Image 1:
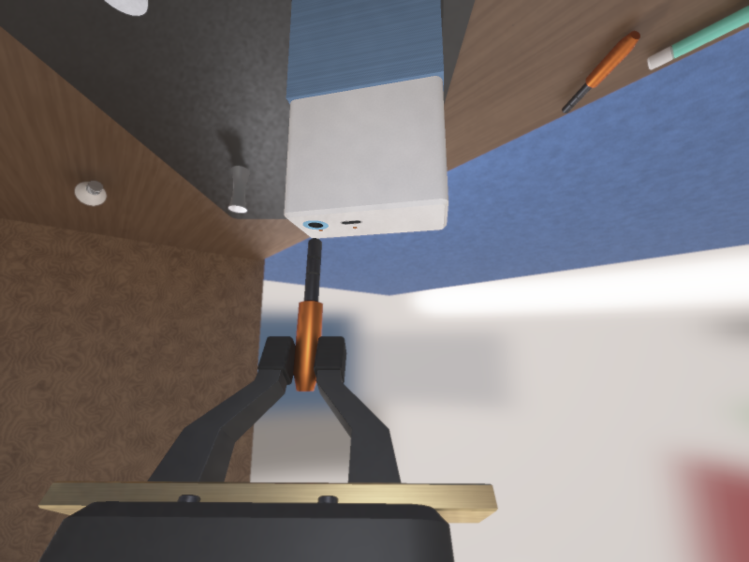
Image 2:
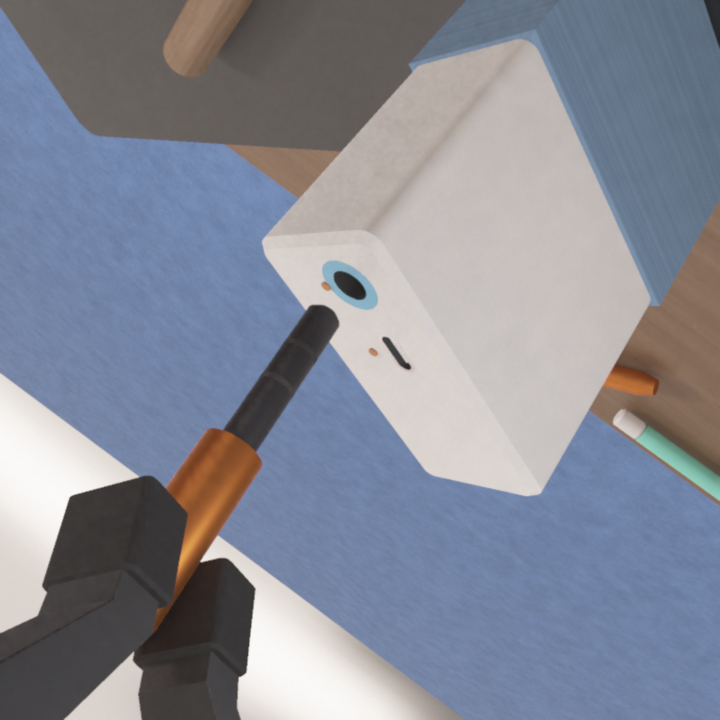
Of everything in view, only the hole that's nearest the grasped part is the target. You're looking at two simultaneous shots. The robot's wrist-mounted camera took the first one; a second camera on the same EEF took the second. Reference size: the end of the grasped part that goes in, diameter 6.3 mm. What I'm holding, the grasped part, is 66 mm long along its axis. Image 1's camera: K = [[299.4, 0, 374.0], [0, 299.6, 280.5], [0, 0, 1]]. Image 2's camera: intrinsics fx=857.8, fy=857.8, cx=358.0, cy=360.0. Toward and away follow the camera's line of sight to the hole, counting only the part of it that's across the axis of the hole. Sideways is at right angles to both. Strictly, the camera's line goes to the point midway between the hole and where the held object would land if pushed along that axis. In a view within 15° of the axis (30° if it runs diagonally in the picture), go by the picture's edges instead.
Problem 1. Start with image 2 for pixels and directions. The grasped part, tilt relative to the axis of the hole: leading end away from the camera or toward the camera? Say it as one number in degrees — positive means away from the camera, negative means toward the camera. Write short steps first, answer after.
If it were straight, the grasped part would be seen about 63° from end-on
It's seen about 58° from end-on
Its rear end leans 63 - 58 = 5° toward the camera, so its leading end points away from the camera
Final answer: +5
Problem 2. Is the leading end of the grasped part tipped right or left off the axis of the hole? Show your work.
Leading end at x=326, y=313
30 mm back along its center line: x=233, y=449
If it were straight, that would be at x=220, y=445
The difference has a component of 13.0 px right
At about 6.38 px/mm, that's 13.0 / 6.38 = 2.0 mm
Its rear end leans asin(2.0 / 30) = 4° that way, so its leading end points left
Final answer: Left
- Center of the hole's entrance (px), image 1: x=315, y=225
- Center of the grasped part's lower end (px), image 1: x=315, y=240
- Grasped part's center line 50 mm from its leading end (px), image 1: x=307, y=351
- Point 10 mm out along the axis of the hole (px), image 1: x=314, y=245
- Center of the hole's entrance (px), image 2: x=349, y=285
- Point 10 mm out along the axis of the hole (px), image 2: x=317, y=325
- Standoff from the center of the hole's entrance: 7.1 mm
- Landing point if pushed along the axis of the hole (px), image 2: x=348, y=285
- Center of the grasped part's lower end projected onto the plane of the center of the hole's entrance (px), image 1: x=315, y=225
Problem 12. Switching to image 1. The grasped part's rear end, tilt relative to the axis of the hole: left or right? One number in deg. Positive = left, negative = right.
+2
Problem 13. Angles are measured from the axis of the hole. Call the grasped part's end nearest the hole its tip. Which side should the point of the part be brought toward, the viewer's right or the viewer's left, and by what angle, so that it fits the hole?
The viewer's left, 2°
